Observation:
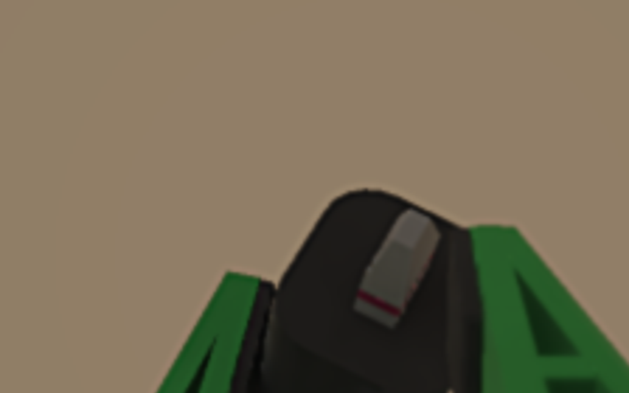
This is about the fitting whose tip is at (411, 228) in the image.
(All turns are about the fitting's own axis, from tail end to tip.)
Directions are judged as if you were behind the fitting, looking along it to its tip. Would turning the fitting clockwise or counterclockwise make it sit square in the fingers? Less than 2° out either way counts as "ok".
Clockwise
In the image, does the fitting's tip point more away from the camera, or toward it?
Toward
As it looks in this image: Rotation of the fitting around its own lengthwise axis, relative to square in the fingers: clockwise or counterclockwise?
Clockwise
